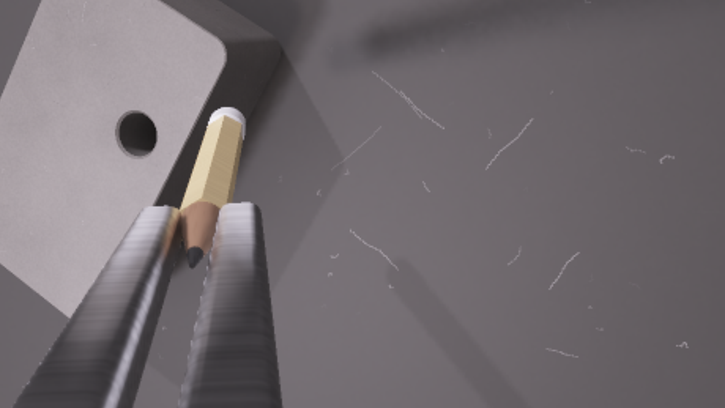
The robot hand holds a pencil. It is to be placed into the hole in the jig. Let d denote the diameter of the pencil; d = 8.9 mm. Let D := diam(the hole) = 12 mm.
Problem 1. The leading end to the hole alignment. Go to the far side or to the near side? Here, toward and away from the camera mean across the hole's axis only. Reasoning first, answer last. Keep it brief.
Leading end at (227, 124), hole at (136, 134)
Gap along the axis ≈ 13.8 mm
Pushed straight in, it lands at (252, 118)
Its miss has a component of 116.3 px to the near side
Scale that way ≈ 3.35 px/mm
Offset = 116.3 / 3.35 = 34.7 mm
=> far side
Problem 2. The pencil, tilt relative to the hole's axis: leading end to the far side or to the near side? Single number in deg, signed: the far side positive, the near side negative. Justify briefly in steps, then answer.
Leading end at (227, 124)
50 mm back along its center line: (211, 190)
If it were straight, that would be at (109, 152)
The difference has a component of 77.8 px to the near side
At about 4.55 px/mm, that's 77.8 / 4.55 = 17.1 mm
Its rear end leans asin(17.1 / 50) = 20° that way, so its leading end points to the far side
=> +20
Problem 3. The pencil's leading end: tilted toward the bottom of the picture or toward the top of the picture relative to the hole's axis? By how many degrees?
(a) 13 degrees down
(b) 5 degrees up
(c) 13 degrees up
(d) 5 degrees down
c
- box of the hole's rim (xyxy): [117, 112, 155, 156]
